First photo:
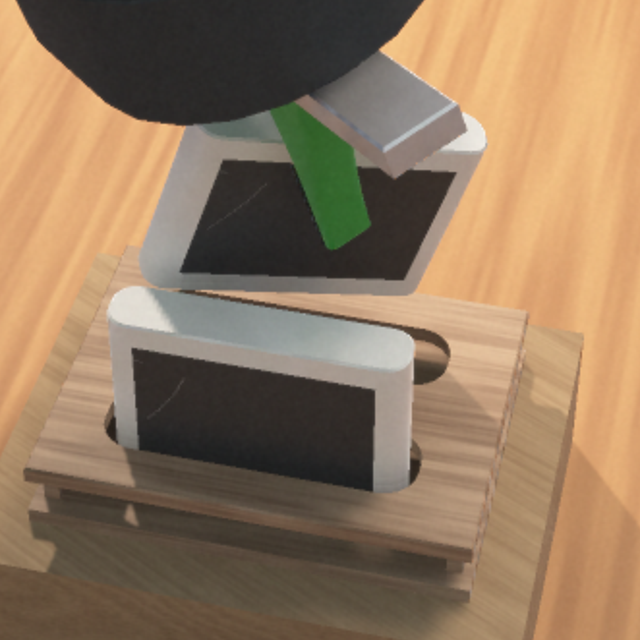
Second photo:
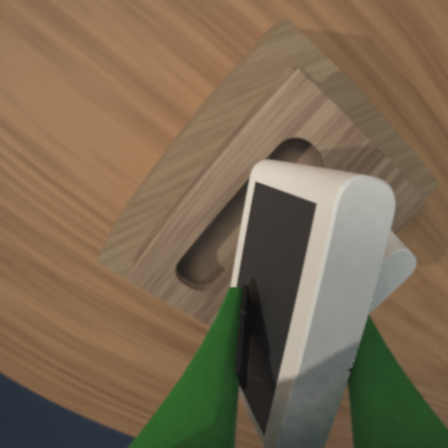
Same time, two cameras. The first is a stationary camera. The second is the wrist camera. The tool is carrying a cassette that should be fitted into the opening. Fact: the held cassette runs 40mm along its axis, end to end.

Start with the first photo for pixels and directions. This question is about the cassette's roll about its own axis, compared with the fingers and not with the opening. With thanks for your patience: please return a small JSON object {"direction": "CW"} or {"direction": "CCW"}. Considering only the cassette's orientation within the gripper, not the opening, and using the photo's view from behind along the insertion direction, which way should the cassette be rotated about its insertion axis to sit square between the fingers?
{"direction": "CCW"}

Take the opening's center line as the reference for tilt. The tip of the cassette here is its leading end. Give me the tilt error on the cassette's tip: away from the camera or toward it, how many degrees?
Away from the camera, 4°

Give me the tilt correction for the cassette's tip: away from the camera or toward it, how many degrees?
Toward the camera, 4°

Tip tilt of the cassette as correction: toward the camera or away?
As correction, the tip should be tilted 4° toward the camera.

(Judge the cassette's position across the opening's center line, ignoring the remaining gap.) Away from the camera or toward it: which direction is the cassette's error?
Toward the camera.

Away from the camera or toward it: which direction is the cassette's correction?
Away from the camera.

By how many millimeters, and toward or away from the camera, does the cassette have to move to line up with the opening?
2.3 mm away from the camera.

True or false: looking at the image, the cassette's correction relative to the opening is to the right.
True

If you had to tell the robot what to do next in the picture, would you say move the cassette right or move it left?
I'd say move it right.

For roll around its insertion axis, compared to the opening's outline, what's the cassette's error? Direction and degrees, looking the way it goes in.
Counterclockwise 27°

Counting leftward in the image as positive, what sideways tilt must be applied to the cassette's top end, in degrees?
17°
